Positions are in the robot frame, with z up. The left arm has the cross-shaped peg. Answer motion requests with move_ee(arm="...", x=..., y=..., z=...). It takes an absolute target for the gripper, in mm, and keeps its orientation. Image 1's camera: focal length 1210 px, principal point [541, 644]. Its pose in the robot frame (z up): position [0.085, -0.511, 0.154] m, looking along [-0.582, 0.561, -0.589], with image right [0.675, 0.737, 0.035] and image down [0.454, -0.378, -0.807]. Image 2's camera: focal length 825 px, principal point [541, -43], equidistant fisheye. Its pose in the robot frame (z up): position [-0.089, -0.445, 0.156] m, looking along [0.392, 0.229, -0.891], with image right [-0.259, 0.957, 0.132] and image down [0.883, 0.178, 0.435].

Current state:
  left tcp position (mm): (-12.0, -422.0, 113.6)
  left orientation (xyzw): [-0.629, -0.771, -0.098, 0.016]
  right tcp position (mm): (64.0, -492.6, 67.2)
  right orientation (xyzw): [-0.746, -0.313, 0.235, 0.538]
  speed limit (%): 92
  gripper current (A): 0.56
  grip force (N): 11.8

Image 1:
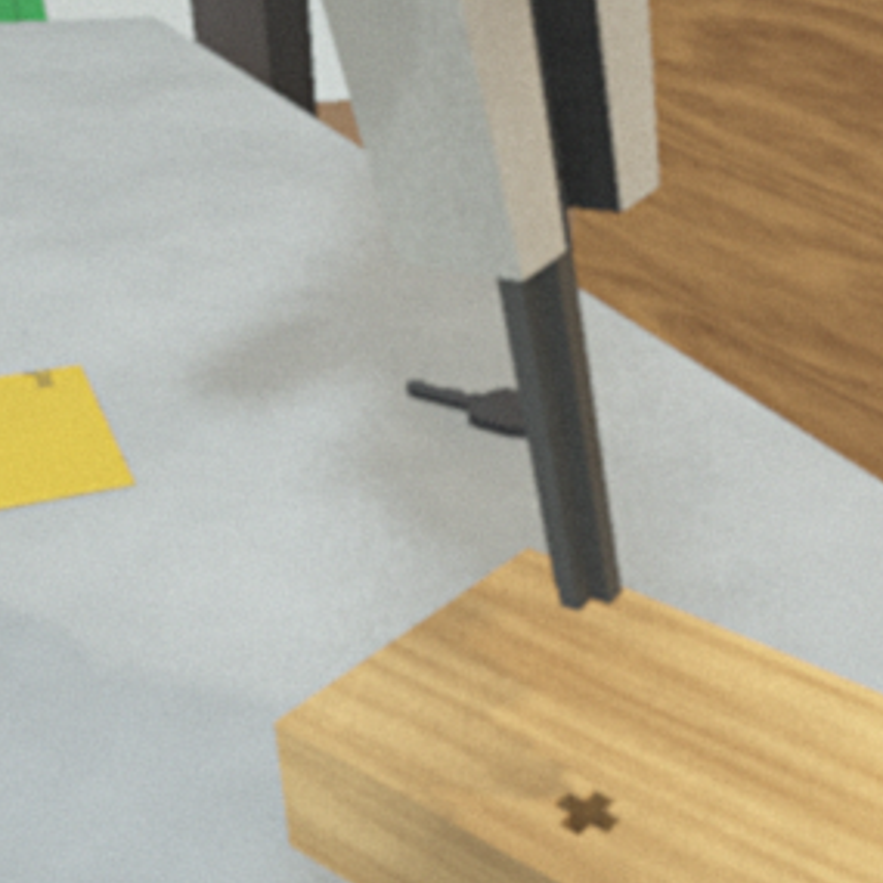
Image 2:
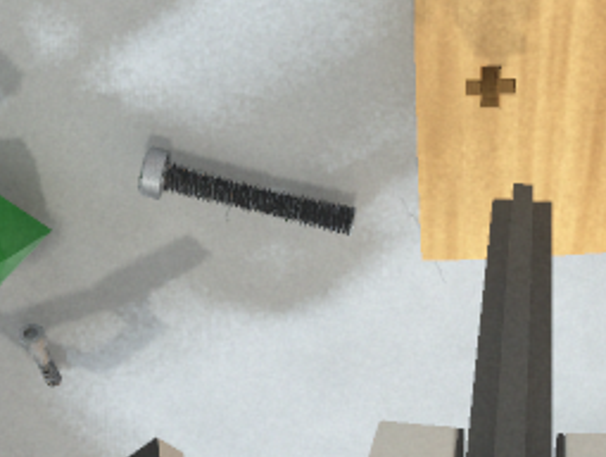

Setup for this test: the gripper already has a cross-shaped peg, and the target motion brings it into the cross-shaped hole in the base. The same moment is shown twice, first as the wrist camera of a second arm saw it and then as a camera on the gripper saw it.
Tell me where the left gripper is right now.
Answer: (-12.0, -422.0, 113.6)
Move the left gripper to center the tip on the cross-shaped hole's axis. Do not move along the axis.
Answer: move_ee(arm="left", x=-8.3, y=-422.9, z=113.6)
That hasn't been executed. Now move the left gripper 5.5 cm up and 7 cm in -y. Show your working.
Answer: Now at (-12.0, -422.0, 113.6)
Move by (0.0, -70.0, 55.0)
x: -12.0 + 0.0 = -12.0
y: -422.0 - 70.0 = -492.0
z: 113.6 + 55.0 = 168.6
Final answer: move_ee(arm="left", x=-12.0, y=-492.0, z=168.6)
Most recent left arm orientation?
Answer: [-0.629, -0.771, -0.098, 0.016]
